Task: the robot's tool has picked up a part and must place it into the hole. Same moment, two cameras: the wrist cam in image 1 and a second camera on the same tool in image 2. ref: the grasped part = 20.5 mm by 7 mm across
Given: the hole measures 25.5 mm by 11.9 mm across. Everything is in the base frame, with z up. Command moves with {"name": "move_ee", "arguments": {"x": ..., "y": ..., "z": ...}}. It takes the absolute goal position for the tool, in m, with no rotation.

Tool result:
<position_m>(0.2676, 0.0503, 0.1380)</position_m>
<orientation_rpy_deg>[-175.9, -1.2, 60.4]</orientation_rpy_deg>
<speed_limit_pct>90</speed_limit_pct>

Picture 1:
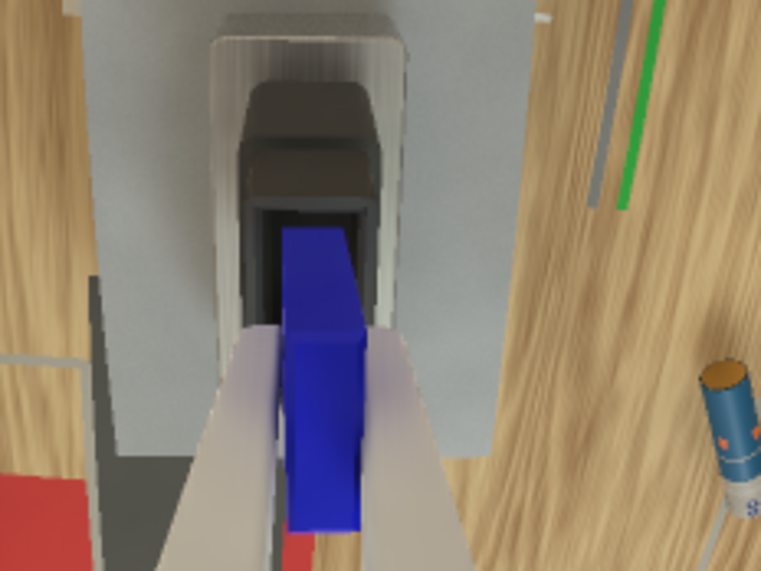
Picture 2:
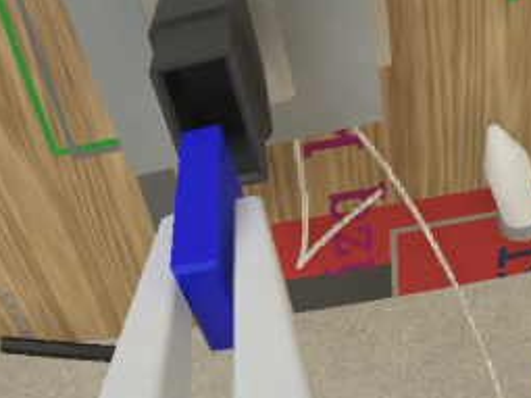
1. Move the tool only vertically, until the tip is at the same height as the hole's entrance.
{"name": "move_ee", "arguments": {"x": 0.2676, "y": 0.0503, "z": 0.1291}}
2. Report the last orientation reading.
[-175.9, -1.2, 60.4]
